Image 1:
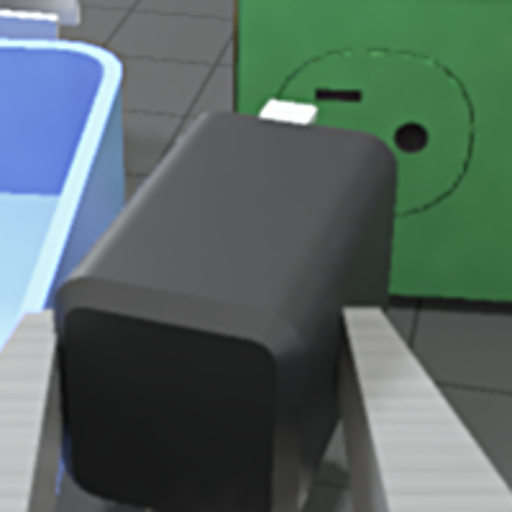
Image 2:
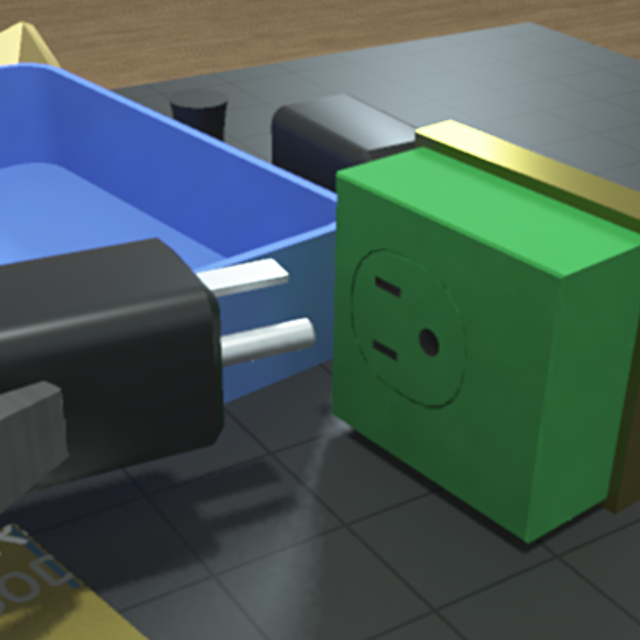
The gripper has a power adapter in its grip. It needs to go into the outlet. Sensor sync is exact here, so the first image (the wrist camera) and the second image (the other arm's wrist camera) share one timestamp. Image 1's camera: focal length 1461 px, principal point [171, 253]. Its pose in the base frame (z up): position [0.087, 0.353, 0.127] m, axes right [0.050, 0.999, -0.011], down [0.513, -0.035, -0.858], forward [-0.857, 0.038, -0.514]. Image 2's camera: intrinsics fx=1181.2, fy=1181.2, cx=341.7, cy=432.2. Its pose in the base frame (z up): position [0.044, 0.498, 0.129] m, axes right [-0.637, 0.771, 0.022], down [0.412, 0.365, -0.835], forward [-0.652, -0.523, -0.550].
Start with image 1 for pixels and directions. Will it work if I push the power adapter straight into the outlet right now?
No. Swing the power adapter's tail end 13° to the right, pivoting on its tip. Move the power adapter 5.7 mm to the right and 6.8 mm away from the viewer. Then slide it straight in.
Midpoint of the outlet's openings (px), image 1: [371, 136]
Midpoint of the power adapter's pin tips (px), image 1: [329, 156]
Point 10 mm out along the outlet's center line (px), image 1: [370, 167]
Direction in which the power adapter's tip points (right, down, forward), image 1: [0.35, -0.48, 0.80]
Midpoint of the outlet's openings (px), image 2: [405, 329]
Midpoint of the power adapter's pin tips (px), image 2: [294, 317]
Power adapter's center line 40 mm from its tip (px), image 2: [58, 368]
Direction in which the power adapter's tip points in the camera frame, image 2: [0.89, -0.23, 0.40]
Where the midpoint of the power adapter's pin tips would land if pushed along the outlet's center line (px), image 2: [385, 283]
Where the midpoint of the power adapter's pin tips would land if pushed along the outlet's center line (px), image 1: [333, 93]
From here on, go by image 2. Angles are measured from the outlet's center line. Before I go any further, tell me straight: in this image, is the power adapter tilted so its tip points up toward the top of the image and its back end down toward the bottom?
No
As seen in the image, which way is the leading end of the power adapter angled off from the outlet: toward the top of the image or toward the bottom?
bottom
